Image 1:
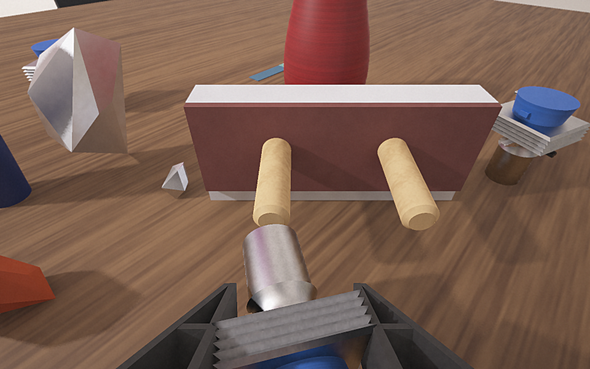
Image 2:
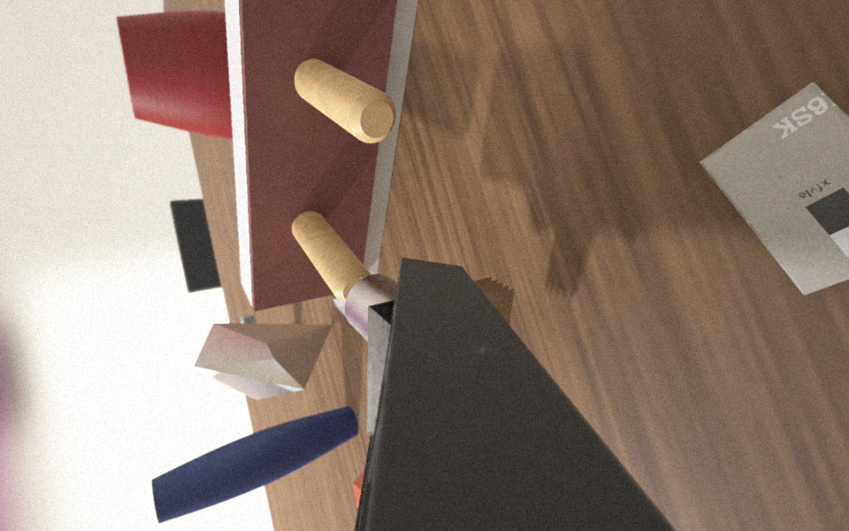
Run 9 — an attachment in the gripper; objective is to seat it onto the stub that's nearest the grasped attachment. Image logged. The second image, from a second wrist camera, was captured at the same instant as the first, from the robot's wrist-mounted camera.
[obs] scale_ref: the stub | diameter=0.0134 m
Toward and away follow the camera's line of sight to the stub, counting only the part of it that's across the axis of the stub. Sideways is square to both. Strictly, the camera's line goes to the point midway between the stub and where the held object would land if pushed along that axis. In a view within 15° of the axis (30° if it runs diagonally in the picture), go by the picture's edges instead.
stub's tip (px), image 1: (271, 221)
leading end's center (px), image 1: (270, 242)
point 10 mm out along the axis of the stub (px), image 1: (269, 244)
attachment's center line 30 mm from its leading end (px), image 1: (289, 330)
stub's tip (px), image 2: (356, 289)
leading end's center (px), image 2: (372, 301)
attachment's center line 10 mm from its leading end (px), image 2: (388, 315)
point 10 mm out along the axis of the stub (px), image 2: (370, 307)
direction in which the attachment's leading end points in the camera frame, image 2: [-0.57, -0.31, 0.76]
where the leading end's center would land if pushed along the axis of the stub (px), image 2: (361, 288)
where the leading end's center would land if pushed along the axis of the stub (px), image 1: (271, 225)
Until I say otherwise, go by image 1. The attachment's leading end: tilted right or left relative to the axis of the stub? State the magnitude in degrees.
left, 13.1 degrees
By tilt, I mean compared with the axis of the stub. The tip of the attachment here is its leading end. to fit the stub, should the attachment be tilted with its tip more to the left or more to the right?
right
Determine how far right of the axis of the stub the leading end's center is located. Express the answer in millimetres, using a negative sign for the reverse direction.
0
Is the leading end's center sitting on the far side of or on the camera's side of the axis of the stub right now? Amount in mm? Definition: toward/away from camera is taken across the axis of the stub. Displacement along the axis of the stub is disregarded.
far side, 2 mm
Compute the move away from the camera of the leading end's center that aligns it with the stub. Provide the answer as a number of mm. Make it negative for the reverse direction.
-2
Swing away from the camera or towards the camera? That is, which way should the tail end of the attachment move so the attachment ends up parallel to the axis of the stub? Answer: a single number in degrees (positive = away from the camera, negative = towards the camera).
1.8
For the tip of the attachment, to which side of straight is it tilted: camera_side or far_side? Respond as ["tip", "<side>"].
["tip", "far_side"]
